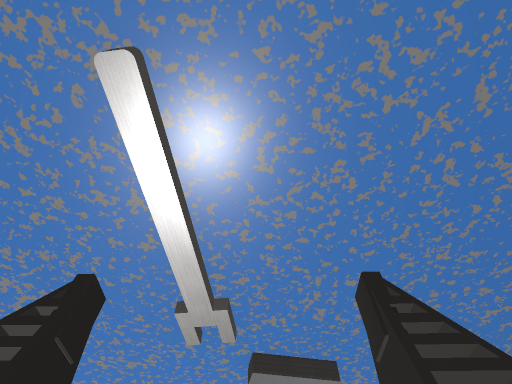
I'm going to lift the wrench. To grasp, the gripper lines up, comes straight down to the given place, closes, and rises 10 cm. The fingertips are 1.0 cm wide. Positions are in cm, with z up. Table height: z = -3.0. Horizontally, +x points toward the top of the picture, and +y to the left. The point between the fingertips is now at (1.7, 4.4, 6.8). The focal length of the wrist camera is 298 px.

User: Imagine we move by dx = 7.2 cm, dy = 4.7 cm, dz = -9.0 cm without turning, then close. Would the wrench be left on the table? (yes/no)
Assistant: yes
